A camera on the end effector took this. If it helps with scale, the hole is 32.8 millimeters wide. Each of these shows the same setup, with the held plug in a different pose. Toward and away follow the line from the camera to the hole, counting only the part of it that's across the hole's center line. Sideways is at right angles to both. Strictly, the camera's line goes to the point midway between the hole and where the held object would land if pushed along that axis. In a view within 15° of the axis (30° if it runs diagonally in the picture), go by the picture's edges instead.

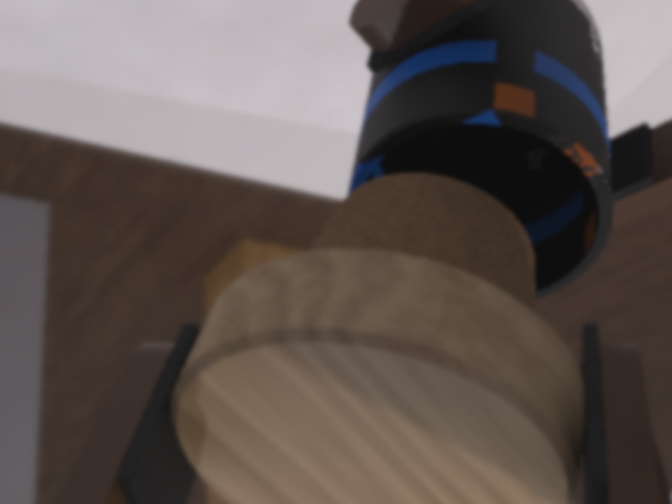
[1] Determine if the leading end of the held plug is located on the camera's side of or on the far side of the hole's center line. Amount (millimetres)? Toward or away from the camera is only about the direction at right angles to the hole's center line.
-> Far side, 1.4 mm
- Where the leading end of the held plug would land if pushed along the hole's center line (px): (435, 223)
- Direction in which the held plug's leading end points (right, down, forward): [0.14, -0.74, 0.66]

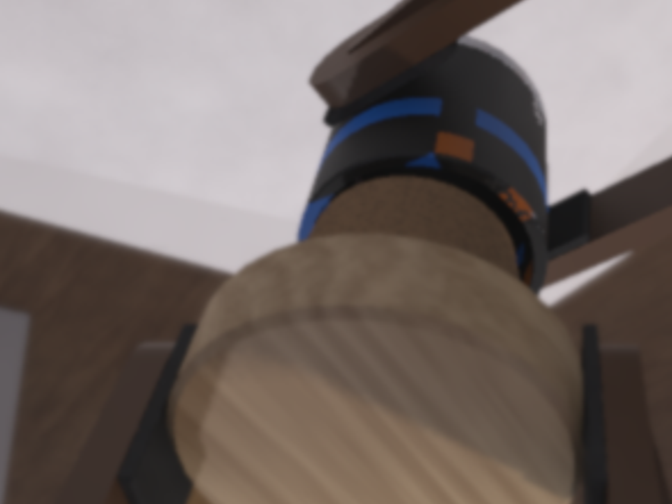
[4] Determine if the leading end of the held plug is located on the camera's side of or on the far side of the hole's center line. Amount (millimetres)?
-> Camera's side, 6.1 mm
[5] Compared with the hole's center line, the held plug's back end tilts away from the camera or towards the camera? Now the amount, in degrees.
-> Away, 3°
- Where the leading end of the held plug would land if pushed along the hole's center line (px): (419, 226)
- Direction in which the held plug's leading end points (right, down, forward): [0.05, -0.68, 0.73]

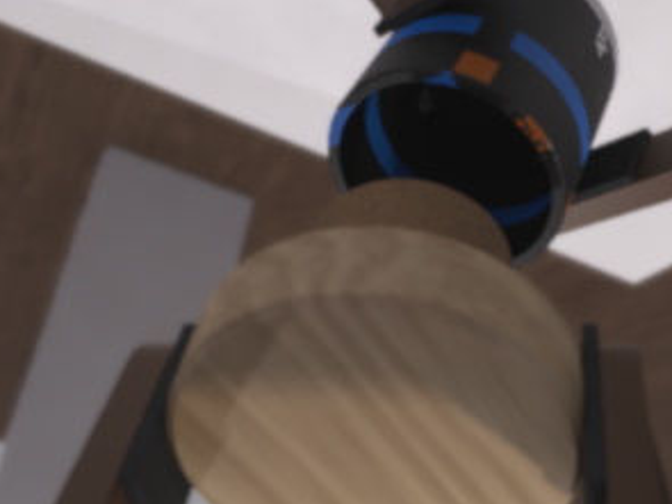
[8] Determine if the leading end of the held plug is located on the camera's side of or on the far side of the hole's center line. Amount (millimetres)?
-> Far side, 2.0 mm
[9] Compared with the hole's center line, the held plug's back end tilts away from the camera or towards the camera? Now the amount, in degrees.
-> Towards, 10°
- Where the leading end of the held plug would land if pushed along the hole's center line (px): (447, 196)
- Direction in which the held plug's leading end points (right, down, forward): [0.03, -0.65, 0.76]
